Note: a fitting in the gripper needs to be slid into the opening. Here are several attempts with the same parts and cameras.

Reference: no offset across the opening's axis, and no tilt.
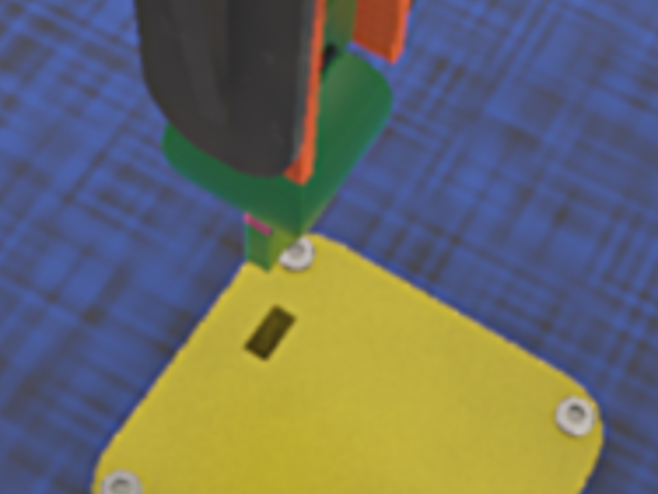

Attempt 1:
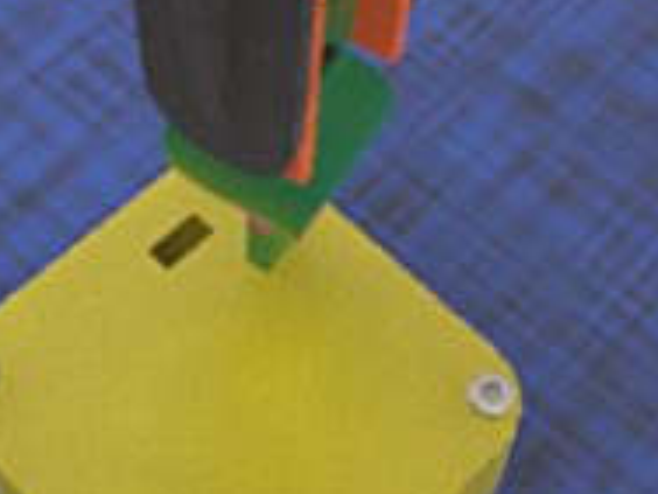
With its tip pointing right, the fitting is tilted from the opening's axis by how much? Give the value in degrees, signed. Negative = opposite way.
-1
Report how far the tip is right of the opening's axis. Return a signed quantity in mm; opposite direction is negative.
12.0
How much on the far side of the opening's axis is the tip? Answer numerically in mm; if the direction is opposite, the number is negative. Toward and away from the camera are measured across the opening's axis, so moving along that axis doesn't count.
-2.0
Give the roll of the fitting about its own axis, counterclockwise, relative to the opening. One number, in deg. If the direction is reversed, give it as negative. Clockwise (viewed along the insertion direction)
13
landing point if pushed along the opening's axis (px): (273, 248)
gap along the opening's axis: 0.8 mm

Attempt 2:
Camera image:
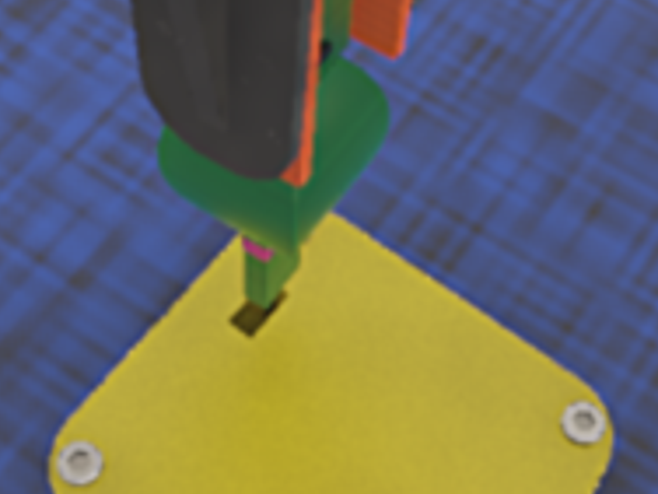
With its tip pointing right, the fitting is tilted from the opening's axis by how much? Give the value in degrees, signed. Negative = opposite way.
-1
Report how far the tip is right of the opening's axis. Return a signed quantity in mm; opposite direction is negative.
1.6
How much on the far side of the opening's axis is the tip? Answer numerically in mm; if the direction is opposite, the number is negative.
-0.9
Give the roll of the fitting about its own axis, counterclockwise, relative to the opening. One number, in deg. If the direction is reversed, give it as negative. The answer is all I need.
4
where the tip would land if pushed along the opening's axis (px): (271, 313)
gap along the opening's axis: 9.1 mm

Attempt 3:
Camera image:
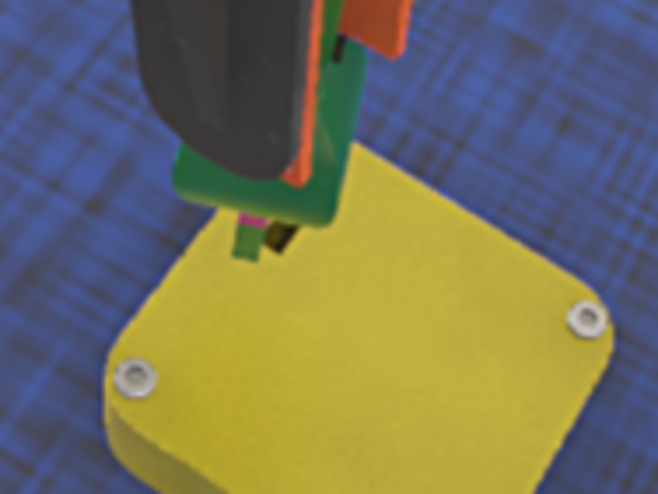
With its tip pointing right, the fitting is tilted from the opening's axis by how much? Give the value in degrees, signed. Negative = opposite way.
0
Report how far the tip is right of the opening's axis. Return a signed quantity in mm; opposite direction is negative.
-4.3
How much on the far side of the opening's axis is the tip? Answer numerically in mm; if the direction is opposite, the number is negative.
-10.4
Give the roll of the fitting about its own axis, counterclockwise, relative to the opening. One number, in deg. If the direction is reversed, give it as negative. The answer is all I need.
22
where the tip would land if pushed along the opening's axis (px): (241, 286)
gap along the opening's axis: 16.5 mm

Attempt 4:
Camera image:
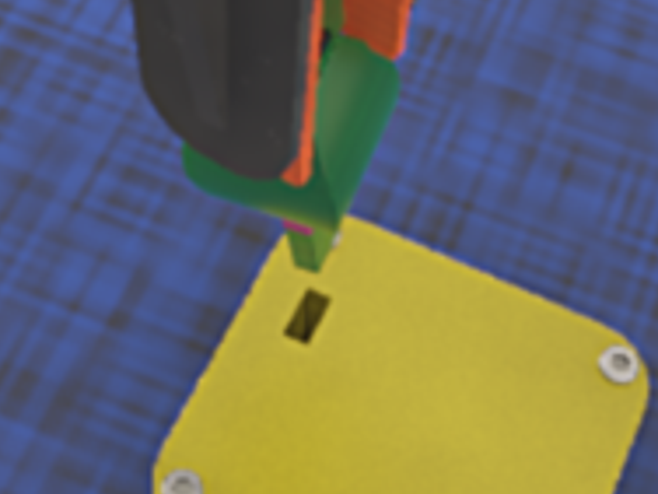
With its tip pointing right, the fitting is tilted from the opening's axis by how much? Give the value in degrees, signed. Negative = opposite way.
8
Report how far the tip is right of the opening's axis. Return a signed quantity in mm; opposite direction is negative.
0.6
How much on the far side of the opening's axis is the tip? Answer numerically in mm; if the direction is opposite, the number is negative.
-1.8
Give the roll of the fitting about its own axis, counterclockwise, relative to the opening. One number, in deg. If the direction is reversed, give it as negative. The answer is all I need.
3
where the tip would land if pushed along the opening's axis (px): (310, 327)
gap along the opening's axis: 24.5 mm
